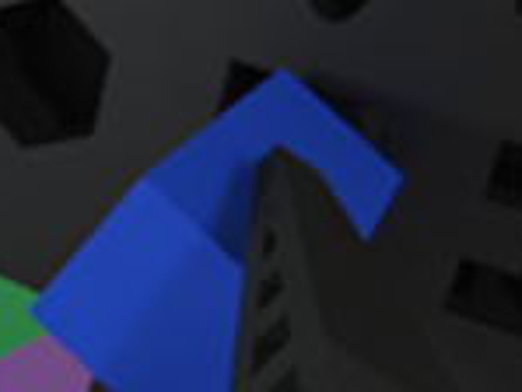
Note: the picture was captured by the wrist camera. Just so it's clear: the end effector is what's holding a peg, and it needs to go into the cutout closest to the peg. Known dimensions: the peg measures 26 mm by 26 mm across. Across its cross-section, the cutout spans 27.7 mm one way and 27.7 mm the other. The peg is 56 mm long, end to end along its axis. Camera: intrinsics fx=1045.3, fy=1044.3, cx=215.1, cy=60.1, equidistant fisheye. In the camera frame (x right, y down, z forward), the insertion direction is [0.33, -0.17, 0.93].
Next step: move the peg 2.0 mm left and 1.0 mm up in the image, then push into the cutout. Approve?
No. Tilt the peg's tail end 3 deg up in the image, pivoting on its tip. Roll it 25 deg counterclockwise, as seen from its tail end. Then make that move, and guide it straight in.
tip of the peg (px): (292, 176)
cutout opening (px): (287, 162)
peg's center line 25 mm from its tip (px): (244, 230)
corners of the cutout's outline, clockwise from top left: (232, 60), (388, 113), (340, 262), (193, 207)
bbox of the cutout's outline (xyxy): [193, 60, 388, 262]
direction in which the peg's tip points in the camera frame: [0.34, -0.21, 0.92]
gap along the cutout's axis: 4.1 mm
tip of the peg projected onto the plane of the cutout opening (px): (298, 169)
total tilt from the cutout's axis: 3 deg
